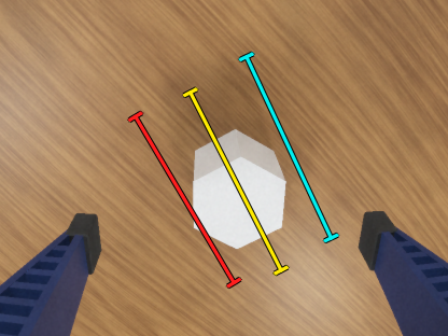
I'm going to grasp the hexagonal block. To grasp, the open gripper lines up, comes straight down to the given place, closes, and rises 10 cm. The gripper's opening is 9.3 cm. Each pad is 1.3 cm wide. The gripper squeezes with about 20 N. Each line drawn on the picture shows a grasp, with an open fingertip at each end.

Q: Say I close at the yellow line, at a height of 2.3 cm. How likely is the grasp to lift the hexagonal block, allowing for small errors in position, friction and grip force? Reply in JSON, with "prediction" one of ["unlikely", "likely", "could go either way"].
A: {"prediction": "likely"}
